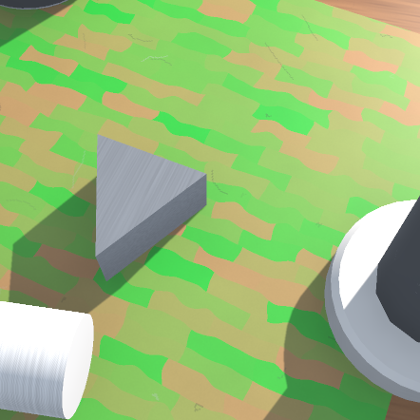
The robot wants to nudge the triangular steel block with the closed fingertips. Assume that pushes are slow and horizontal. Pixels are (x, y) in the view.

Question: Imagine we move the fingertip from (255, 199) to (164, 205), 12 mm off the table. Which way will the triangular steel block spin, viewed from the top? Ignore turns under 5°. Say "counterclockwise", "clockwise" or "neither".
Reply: counterclockwise
